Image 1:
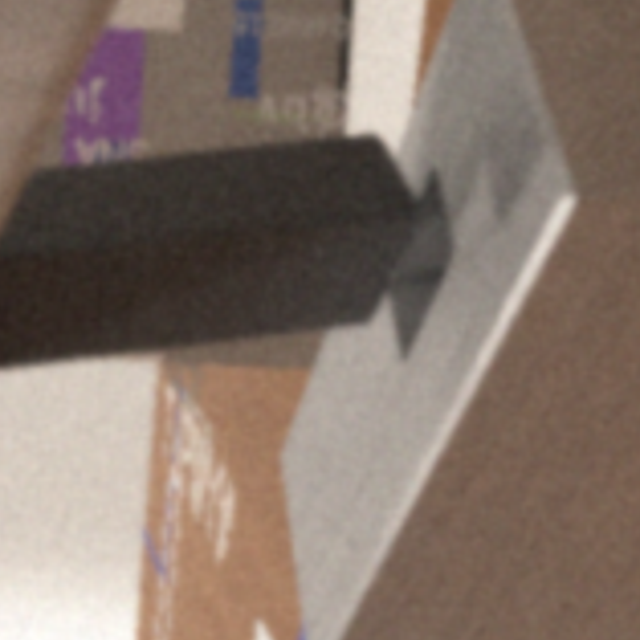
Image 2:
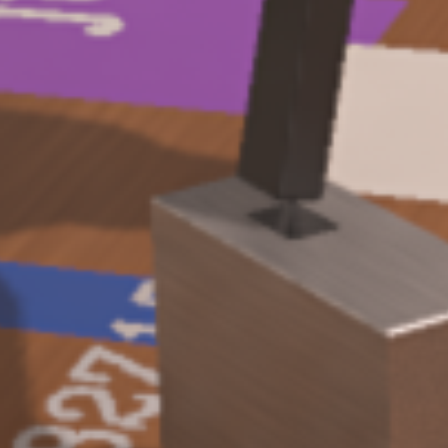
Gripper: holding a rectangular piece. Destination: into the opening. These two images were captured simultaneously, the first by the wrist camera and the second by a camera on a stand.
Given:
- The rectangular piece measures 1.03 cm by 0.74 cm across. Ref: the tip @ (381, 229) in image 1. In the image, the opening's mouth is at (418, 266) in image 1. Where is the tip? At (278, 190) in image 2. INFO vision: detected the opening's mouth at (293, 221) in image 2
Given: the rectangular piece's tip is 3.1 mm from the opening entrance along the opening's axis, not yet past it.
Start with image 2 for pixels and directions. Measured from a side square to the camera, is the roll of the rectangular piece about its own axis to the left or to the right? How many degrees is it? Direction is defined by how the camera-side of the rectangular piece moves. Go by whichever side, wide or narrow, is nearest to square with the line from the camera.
35.7° right
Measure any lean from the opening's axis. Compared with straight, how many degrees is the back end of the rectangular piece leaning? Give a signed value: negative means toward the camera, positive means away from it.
+8.3°
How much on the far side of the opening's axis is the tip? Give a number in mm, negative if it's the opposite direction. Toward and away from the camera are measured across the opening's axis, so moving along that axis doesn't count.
+2.5
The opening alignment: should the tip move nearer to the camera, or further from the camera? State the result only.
Nearer
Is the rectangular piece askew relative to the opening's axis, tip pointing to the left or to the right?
Left
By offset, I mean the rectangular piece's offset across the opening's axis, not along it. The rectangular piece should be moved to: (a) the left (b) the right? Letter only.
b
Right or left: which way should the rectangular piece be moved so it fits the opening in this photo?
right
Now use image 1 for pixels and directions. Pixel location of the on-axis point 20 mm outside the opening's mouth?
(103, 252)
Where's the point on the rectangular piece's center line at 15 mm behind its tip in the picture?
(149, 256)
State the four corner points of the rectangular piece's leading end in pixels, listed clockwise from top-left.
(386, 142), (424, 212), (377, 312), (344, 244)
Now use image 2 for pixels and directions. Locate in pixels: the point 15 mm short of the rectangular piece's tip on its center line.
(296, 77)
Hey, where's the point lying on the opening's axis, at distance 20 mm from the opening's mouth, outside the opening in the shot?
(288, 73)
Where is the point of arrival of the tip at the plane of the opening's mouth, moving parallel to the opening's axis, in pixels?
(279, 213)
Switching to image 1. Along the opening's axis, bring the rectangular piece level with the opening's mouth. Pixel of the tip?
(433, 231)
